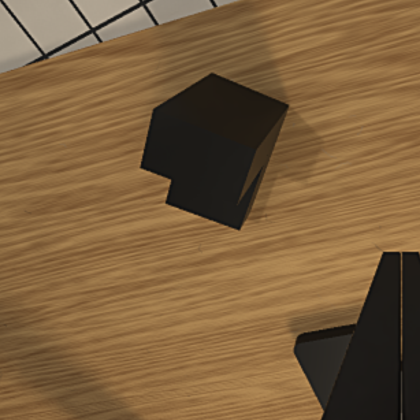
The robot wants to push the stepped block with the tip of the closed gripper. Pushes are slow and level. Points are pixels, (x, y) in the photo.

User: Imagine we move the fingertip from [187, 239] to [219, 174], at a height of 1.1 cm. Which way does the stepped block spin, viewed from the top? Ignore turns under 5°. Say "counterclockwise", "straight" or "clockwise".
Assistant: straight
